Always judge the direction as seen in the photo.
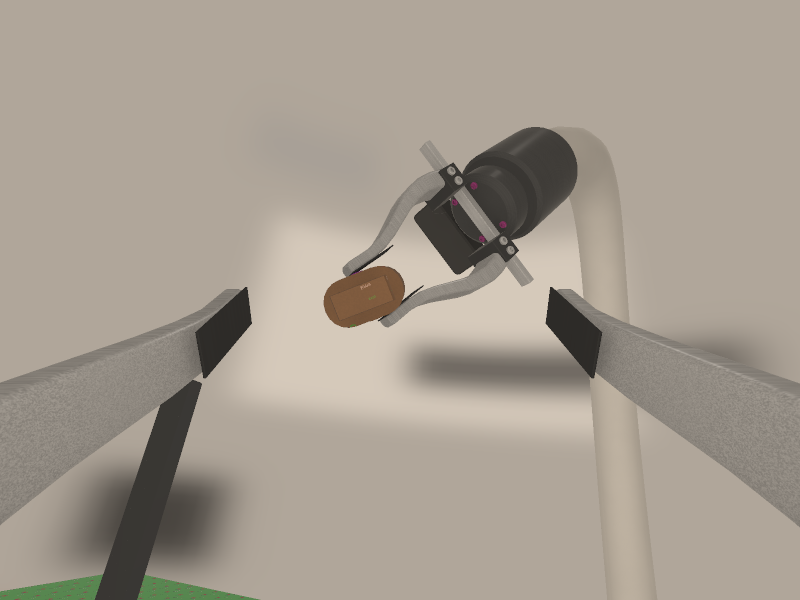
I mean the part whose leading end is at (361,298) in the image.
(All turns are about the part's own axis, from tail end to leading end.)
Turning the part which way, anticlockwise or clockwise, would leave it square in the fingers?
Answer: Anticlockwise
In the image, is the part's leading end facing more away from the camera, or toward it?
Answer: Toward
